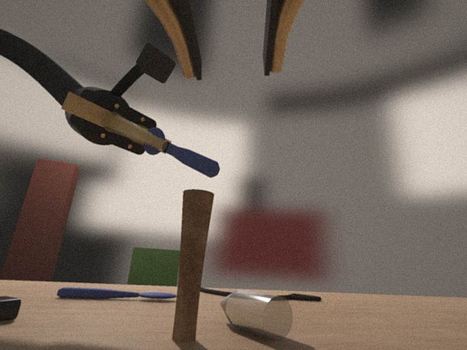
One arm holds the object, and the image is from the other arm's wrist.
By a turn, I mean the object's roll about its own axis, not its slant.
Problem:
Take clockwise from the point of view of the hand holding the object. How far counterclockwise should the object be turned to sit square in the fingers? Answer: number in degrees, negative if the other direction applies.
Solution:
5
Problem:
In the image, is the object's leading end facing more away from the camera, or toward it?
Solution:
toward
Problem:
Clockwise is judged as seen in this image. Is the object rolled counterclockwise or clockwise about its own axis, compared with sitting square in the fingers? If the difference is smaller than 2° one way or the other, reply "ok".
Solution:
counterclockwise
